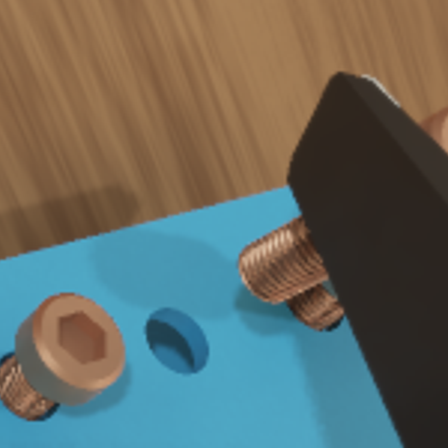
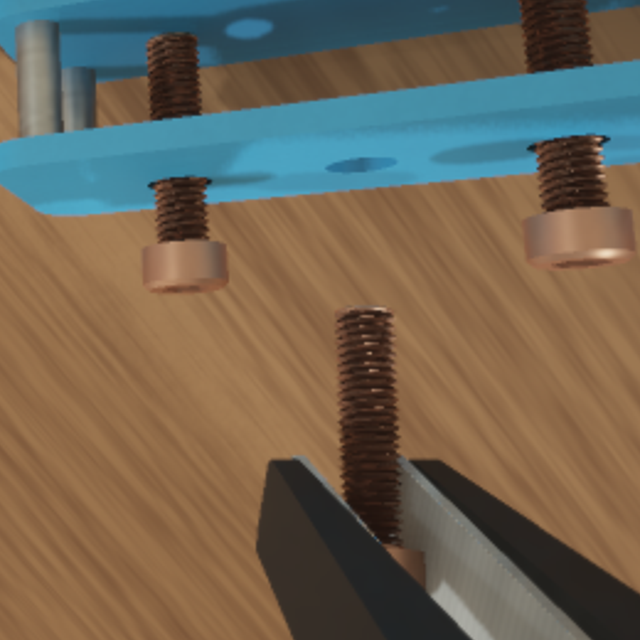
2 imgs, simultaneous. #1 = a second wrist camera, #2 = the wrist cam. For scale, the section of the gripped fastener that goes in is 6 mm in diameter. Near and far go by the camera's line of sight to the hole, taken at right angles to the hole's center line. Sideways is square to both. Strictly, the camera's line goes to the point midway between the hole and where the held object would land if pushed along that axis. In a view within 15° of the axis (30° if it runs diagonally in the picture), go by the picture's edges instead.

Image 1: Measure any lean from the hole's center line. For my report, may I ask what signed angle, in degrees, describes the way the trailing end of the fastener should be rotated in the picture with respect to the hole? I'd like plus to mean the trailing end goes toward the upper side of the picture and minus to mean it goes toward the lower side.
+6°
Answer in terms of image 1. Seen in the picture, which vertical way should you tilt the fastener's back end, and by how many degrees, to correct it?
Up, 6°
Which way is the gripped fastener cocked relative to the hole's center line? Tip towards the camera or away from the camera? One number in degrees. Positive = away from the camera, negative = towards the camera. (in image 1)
0
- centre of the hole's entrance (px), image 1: (177, 340)
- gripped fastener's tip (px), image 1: (263, 274)
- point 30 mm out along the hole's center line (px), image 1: (339, 211)
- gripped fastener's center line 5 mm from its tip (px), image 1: (295, 256)
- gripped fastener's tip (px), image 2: (364, 310)
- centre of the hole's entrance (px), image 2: (361, 165)
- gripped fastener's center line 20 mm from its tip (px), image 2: (371, 500)
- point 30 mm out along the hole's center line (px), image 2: (383, 443)
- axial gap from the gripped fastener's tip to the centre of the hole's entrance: 15.9 mm
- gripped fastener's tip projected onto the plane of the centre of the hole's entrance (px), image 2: (352, 166)
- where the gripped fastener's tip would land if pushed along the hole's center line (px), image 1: (182, 337)
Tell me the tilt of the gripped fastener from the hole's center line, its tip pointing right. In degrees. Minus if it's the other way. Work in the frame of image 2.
2
